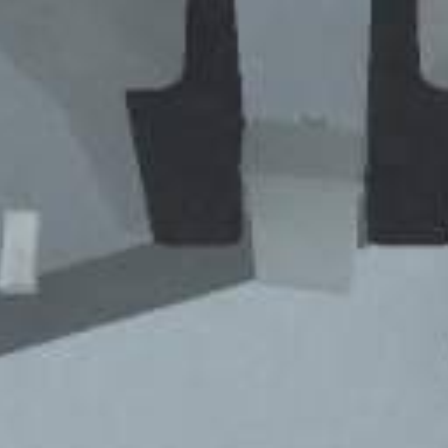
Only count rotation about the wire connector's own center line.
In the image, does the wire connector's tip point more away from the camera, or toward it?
away
